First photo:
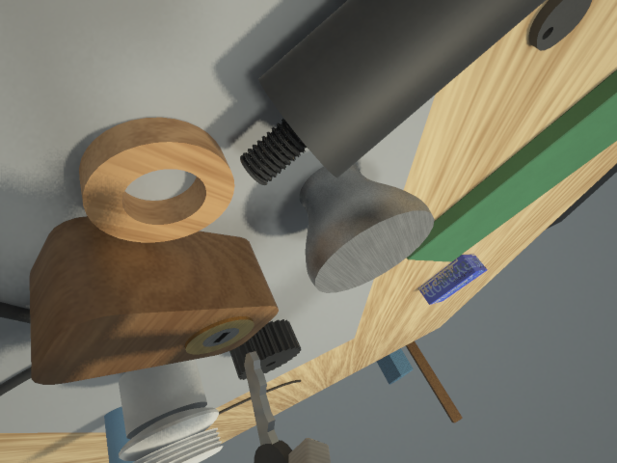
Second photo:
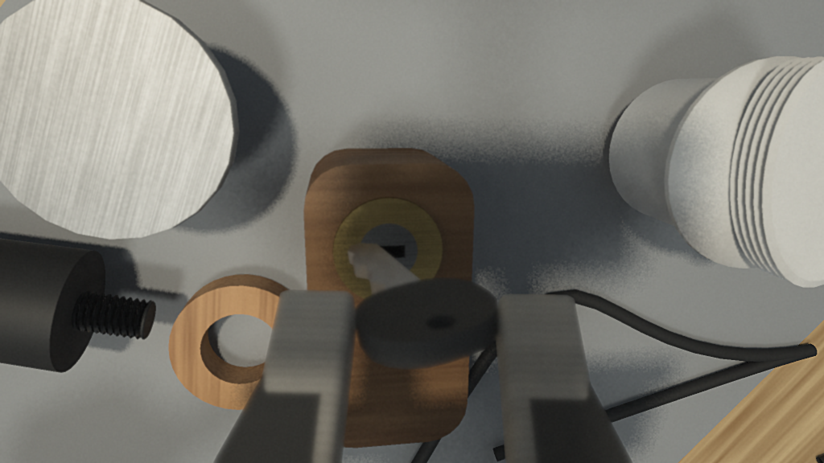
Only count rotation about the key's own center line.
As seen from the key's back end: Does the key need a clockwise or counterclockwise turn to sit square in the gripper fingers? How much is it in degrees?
clockwise, 8°
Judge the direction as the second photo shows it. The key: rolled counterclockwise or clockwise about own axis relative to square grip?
counterclockwise
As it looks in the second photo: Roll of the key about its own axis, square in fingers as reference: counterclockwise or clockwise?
counterclockwise
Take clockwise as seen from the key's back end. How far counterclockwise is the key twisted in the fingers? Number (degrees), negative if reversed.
+8
